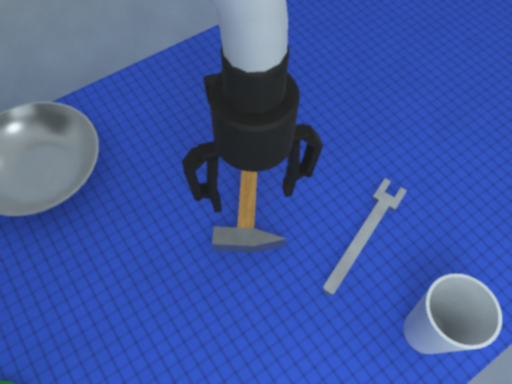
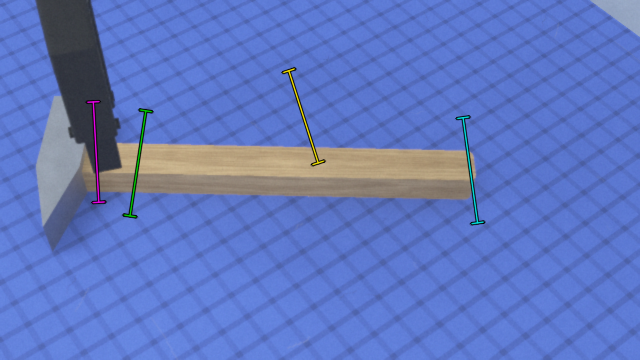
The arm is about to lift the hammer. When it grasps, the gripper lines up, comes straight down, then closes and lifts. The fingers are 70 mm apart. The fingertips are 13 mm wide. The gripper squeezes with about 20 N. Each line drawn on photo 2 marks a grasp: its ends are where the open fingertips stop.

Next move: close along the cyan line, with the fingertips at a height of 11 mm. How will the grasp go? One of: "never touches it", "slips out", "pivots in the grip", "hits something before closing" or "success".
pivots in the grip
